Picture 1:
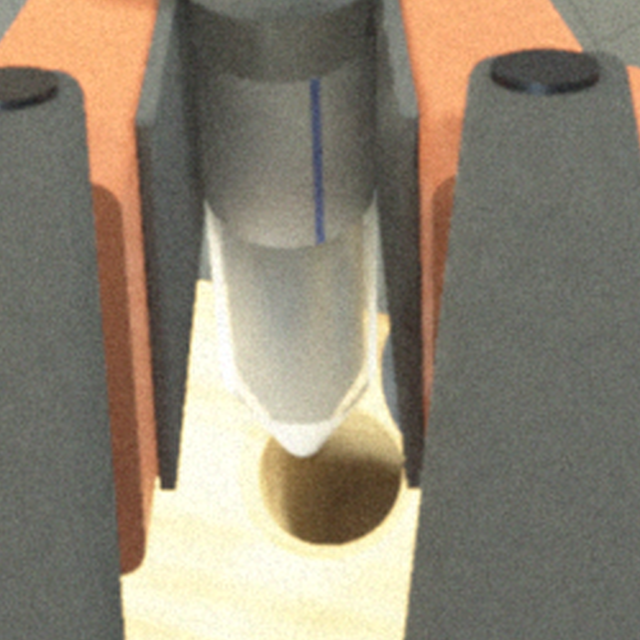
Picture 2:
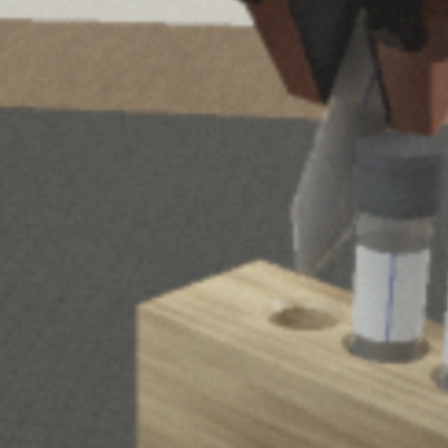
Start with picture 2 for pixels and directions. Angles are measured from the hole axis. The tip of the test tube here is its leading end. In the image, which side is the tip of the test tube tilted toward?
Left
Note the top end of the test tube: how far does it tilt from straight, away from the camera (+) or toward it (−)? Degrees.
11.2°
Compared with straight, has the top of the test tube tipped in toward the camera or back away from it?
It has tipped 11.2 degrees back away from the camera.
